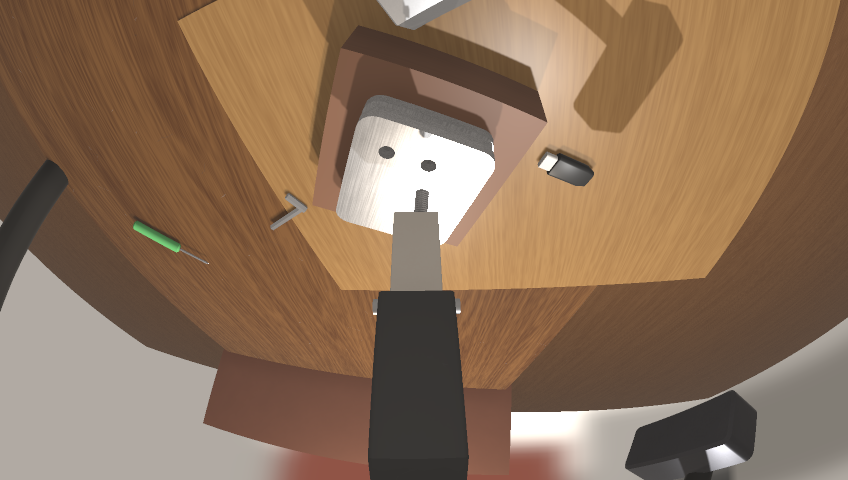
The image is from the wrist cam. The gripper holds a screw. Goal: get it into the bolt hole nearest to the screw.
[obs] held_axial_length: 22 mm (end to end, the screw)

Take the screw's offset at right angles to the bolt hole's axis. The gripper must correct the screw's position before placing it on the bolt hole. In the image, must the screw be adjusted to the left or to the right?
To the right

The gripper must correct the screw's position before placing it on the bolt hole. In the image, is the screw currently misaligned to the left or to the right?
To the left

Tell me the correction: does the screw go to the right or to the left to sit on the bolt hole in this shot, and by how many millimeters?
To the right, 1 millimeter

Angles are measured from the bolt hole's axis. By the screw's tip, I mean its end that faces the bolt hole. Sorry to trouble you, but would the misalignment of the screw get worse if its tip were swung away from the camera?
No

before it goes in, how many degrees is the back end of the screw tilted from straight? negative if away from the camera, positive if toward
-16°
